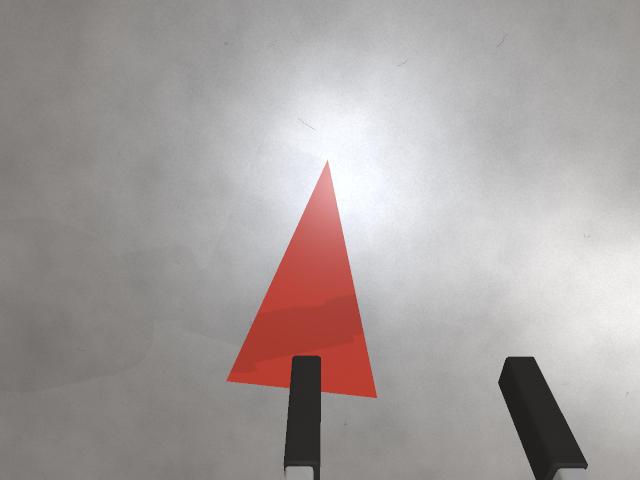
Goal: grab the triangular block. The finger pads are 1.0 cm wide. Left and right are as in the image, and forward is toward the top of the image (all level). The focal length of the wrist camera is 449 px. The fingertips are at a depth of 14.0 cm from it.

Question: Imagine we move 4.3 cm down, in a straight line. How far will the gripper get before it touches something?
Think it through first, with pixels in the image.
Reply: Path of the gripper's tip: (410, 369) to (391, 323)
Height above the table: 7.0 cm to 2.7 cm
After 3.2 cm, a finger hits the triangular block at (303, 343).
Answer: About 3.2 cm
